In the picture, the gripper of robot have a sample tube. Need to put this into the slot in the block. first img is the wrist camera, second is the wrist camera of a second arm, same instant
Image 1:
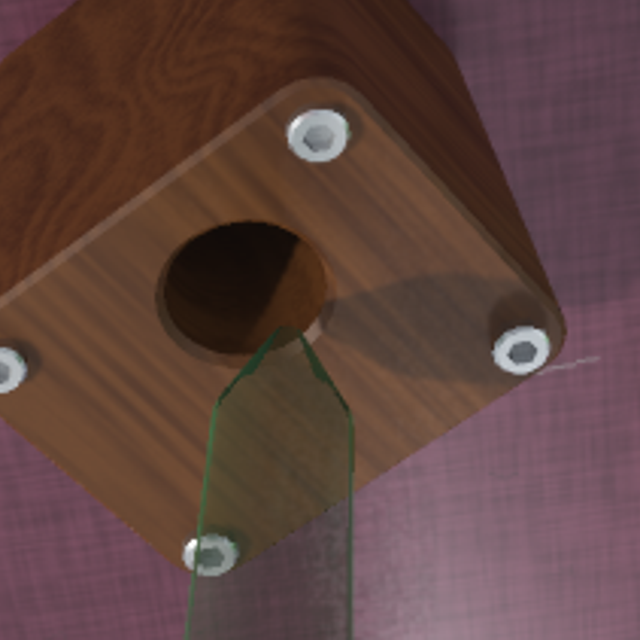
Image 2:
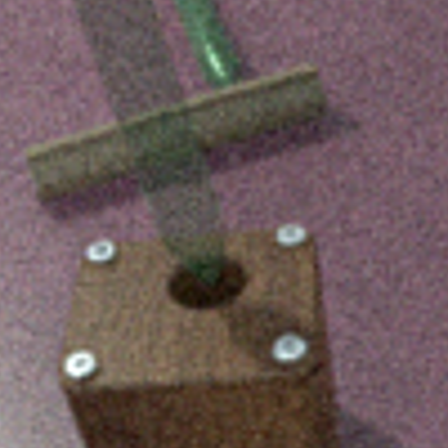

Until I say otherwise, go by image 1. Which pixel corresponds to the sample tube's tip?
[288, 338]

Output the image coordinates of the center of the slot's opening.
[246, 295]

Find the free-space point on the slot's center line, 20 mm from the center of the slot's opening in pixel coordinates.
[262, 433]

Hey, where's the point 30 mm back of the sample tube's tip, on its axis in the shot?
[272, 579]

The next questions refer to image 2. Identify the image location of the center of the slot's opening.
[207, 279]

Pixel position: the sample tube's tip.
[210, 279]

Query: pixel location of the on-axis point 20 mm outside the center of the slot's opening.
[192, 207]

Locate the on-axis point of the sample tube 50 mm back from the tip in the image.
[138, 73]

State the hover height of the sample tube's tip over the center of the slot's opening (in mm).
4 mm

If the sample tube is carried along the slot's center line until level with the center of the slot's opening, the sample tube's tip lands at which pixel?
[213, 293]

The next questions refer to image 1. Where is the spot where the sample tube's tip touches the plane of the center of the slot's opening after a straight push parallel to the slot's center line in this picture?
[284, 313]

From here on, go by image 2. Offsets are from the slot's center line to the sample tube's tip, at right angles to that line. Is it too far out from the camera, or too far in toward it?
Too far in toward the camera, 5 mm.

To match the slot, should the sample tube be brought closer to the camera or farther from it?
Farther

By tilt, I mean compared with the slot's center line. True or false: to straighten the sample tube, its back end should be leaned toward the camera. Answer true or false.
true

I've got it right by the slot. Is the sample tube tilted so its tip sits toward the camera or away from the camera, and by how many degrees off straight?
Tip toward the camera, 5.7°

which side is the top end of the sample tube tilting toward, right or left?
left

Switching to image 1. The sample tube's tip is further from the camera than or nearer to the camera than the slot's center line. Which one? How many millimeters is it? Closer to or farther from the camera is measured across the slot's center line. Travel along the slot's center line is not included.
Further, 3 mm
